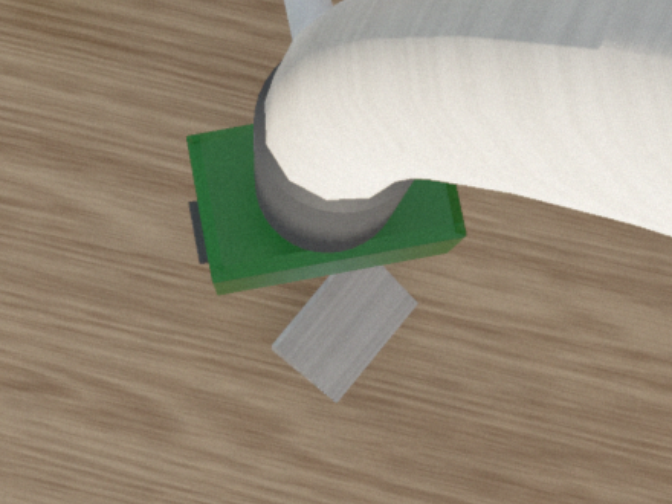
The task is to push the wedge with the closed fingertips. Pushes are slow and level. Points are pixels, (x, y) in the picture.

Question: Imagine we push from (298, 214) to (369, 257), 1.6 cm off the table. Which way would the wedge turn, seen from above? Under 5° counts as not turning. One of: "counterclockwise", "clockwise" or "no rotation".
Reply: clockwise
